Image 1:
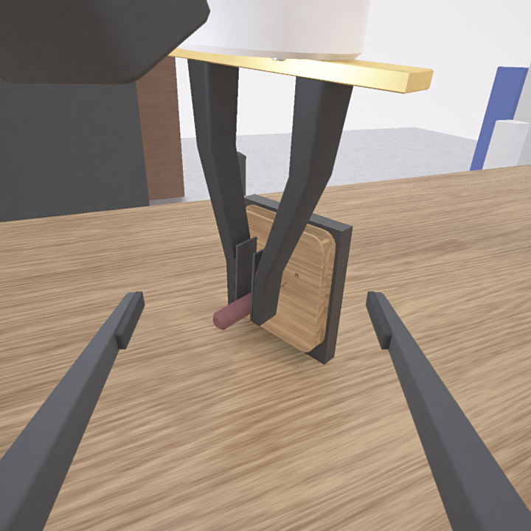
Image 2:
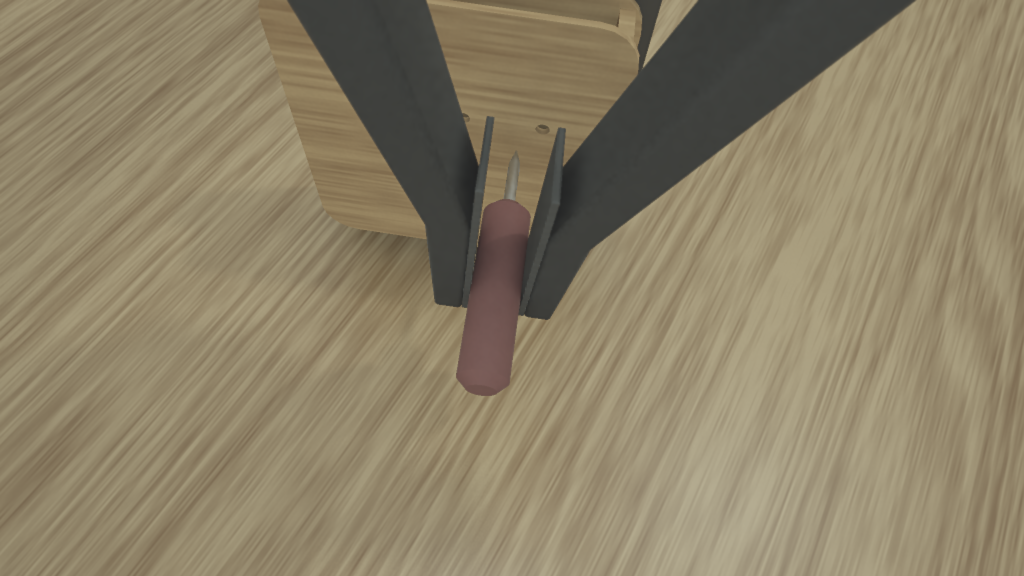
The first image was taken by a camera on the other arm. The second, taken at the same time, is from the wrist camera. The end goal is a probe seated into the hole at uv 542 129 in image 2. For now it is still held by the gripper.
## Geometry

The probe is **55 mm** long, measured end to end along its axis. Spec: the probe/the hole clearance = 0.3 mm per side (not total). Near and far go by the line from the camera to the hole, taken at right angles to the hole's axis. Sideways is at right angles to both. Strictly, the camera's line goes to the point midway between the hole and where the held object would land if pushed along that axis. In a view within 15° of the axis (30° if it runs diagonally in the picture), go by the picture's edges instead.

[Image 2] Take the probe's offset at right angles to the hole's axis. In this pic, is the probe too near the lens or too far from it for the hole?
Too far

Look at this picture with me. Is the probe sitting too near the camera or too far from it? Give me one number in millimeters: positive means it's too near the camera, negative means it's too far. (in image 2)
-5.4 mm

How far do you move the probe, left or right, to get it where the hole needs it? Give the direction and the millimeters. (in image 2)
4.7 mm right

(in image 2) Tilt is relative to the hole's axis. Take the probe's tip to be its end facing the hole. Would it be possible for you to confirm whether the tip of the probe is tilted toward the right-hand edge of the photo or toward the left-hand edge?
It is tilted toward the left-hand edge.

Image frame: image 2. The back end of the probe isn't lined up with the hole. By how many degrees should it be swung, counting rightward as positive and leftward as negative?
-2°

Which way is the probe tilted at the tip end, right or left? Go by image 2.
Left
